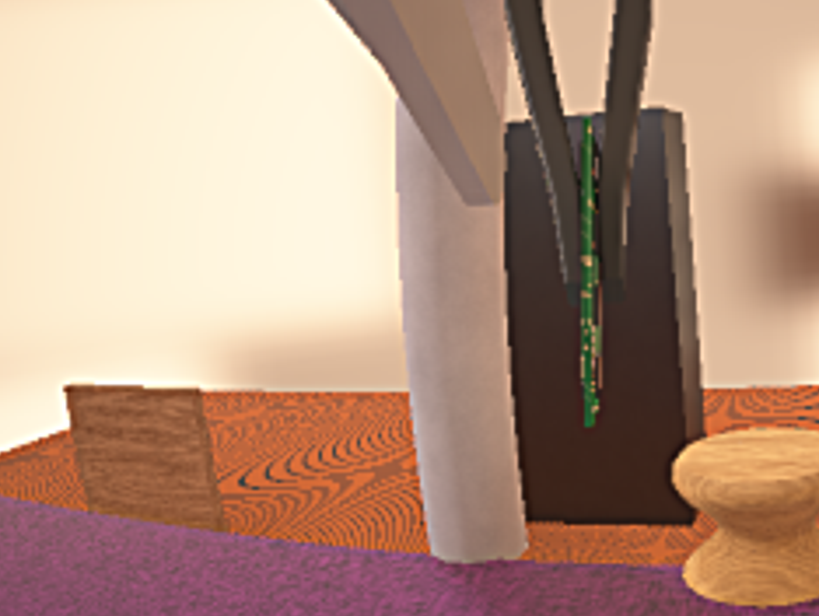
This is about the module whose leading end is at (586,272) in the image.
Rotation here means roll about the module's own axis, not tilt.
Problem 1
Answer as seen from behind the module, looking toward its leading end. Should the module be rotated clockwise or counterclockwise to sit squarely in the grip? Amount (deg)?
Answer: clockwise, 4 degrees
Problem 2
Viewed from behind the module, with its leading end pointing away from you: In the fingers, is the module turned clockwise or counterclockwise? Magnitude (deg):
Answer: counterclockwise, 4 degrees
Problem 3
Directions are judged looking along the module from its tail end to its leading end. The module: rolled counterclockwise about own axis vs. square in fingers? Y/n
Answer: yes
